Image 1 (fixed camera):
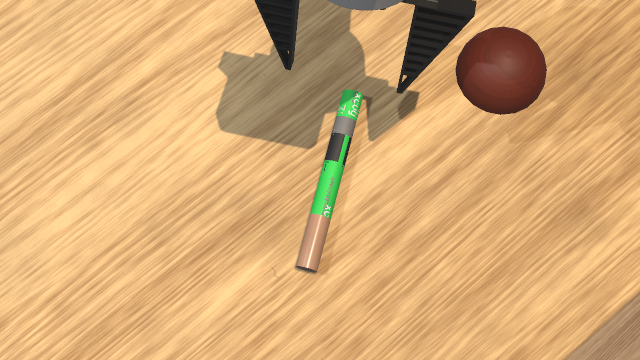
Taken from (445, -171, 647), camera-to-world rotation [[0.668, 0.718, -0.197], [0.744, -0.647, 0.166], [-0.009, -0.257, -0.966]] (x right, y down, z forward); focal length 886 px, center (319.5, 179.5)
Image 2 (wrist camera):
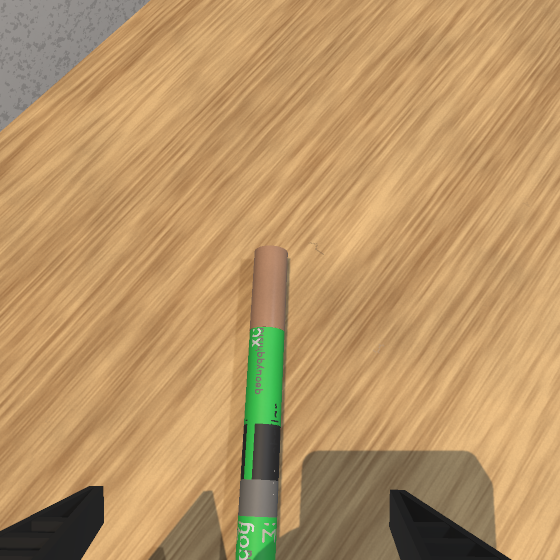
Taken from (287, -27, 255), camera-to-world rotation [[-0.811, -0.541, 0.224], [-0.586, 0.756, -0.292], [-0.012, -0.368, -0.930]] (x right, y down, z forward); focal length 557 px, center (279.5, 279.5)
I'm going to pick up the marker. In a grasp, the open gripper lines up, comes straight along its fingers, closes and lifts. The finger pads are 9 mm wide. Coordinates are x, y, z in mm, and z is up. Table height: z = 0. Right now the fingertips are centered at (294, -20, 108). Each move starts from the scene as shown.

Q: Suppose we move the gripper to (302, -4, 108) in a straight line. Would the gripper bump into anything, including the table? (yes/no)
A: no

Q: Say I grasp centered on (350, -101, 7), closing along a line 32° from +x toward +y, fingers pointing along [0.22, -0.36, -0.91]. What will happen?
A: It's held firmly, and lifts cleanly.

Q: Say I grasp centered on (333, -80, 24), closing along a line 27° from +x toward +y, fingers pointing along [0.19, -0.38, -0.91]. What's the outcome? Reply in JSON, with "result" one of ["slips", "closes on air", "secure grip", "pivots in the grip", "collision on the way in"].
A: {"result": "closes on air"}

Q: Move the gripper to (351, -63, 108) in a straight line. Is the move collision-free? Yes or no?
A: Yes

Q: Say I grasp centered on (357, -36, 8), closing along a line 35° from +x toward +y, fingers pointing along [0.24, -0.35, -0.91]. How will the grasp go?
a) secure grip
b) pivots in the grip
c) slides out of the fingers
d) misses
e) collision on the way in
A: e

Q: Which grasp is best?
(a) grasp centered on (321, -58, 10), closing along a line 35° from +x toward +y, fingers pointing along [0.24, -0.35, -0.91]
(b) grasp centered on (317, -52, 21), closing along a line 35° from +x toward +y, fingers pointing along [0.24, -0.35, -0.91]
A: (a)

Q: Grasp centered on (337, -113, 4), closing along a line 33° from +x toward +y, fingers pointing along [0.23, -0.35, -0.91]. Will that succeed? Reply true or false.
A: true

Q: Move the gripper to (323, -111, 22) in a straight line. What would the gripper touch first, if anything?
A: Nothing

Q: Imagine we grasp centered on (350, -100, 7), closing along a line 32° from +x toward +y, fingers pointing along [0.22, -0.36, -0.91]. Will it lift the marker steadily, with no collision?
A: Yes.

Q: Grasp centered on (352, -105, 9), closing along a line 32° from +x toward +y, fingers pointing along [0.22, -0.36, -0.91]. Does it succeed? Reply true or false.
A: true

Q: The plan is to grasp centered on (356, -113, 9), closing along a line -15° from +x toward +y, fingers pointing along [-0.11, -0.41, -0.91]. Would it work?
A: No

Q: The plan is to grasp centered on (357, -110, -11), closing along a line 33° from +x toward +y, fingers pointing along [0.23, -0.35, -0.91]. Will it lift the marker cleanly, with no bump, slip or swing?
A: No

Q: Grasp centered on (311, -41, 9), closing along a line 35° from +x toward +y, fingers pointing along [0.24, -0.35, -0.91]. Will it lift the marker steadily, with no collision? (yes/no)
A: yes
